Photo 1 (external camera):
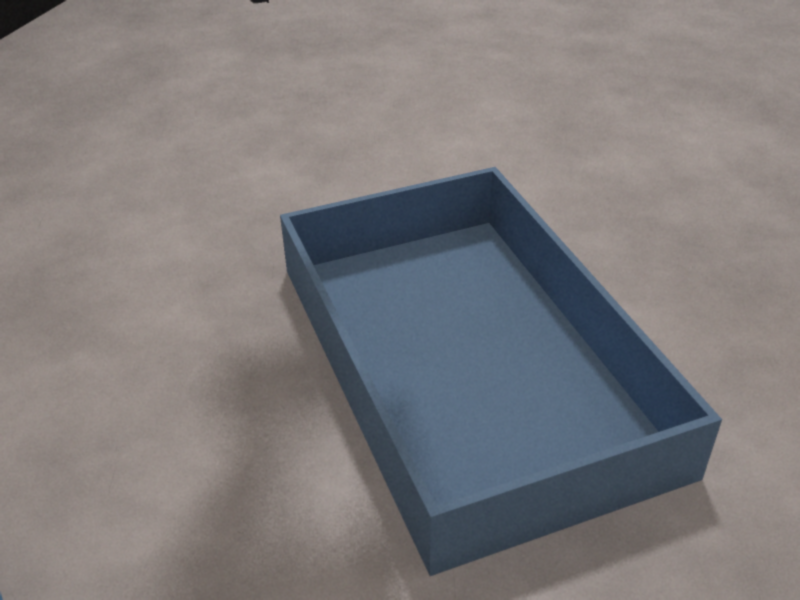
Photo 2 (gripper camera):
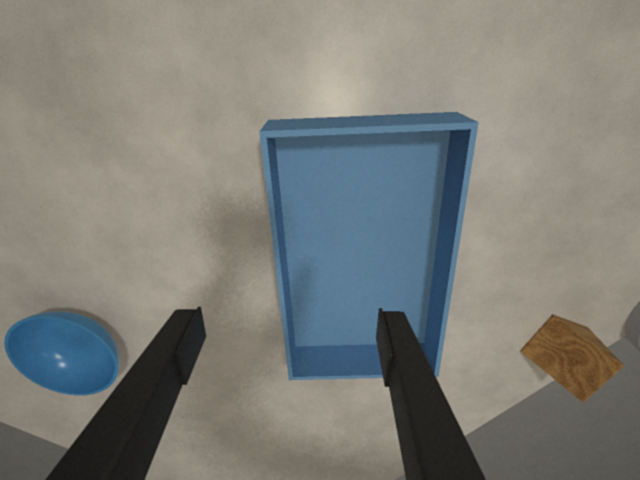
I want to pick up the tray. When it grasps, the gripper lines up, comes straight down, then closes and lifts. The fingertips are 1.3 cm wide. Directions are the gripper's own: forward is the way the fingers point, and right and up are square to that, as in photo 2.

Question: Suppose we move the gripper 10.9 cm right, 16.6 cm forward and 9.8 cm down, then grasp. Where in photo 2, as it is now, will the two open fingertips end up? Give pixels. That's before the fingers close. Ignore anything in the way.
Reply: (402, 282) and (469, 282)

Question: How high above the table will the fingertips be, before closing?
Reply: 1.1 cm

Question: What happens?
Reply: It's held firmly, and lifts cleanly.

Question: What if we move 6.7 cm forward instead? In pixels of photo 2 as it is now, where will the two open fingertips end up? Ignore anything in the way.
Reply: (243, 230) and (359, 231)

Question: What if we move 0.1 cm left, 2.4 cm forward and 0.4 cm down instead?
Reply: (221, 289) and (366, 290)

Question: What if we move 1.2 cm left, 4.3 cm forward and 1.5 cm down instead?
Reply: (210, 284) and (336, 285)
